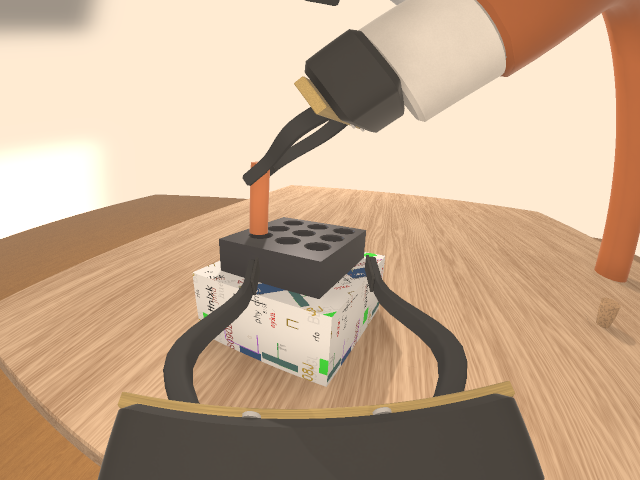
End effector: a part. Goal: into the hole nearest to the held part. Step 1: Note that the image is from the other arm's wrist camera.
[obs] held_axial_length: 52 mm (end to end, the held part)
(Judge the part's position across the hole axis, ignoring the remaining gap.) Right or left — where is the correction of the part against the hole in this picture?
Right

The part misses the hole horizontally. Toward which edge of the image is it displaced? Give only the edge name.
left

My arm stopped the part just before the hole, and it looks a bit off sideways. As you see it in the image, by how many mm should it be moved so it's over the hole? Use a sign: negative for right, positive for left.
-2 mm
